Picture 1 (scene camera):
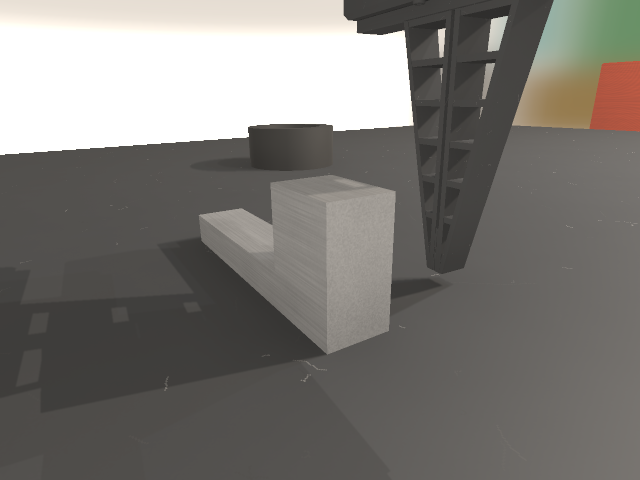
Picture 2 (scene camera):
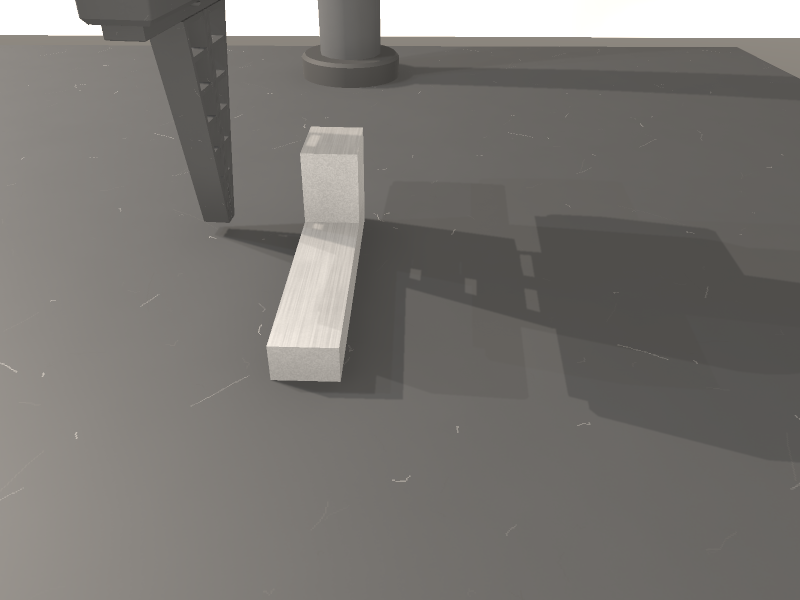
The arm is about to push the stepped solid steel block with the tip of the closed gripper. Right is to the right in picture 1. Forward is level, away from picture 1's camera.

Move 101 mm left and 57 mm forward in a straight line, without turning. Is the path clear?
No.
